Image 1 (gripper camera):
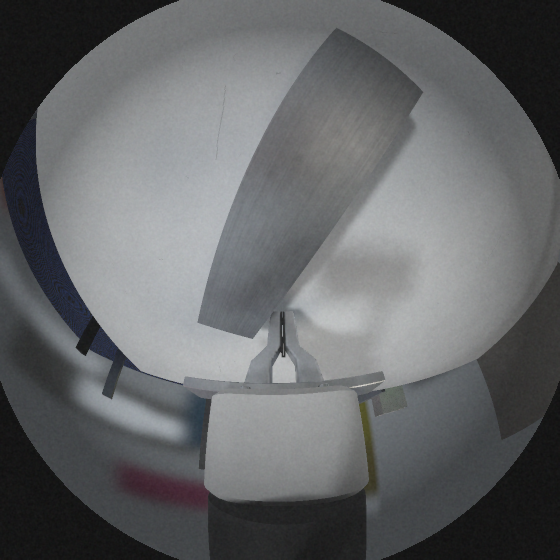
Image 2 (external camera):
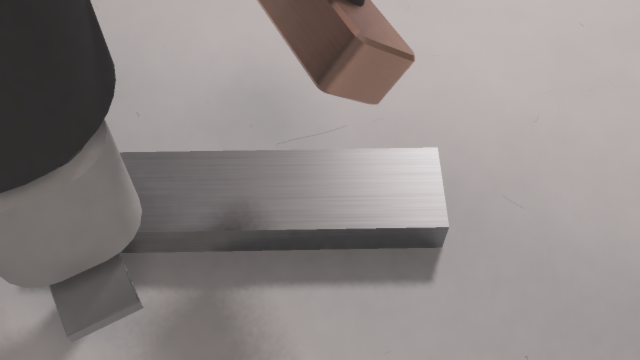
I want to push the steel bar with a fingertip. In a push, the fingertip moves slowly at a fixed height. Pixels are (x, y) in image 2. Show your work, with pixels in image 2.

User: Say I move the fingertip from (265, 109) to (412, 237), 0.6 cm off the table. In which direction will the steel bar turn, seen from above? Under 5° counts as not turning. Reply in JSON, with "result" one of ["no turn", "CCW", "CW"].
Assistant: Center of mass: (248, 200)
Looking along the push, its line passes 4.1 cm left of the center of mass.
Pushing on the left turns it clockwise.
Answer: {"result": "CW"}
